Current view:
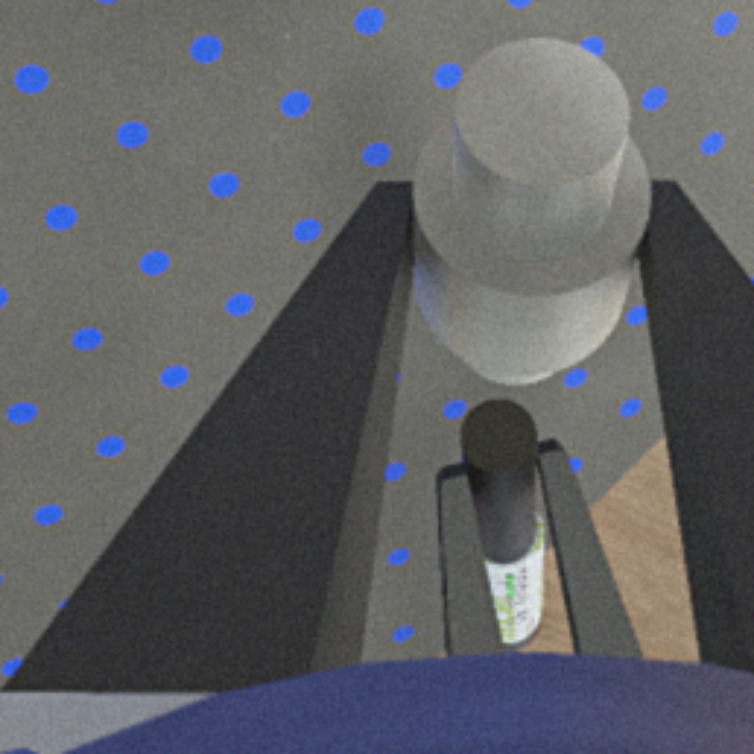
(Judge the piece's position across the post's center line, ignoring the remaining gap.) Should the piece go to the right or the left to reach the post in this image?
The left
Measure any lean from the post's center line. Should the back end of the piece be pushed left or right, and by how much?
Left, 3°
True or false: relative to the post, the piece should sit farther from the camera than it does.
True
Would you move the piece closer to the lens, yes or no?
No
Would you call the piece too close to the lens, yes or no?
Yes
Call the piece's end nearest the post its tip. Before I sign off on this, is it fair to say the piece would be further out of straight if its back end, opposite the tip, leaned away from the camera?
No
